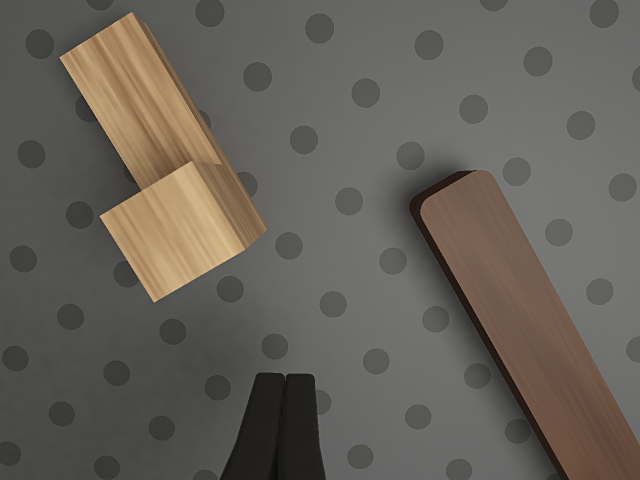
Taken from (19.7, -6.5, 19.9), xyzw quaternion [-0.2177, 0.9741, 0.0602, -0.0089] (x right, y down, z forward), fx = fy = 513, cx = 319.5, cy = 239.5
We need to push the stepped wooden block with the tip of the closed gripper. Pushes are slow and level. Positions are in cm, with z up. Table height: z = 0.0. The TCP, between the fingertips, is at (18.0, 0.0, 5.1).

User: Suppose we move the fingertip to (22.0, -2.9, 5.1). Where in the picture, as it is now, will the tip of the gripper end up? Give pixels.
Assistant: (200, 254)

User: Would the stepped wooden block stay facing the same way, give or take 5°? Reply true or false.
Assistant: true

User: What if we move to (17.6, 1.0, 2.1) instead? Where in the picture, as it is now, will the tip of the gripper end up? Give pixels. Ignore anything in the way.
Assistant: (290, 390)

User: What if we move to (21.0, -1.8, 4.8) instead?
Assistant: (220, 300)

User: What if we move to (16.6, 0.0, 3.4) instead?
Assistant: (325, 394)

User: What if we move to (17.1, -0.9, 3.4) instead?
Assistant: (323, 365)
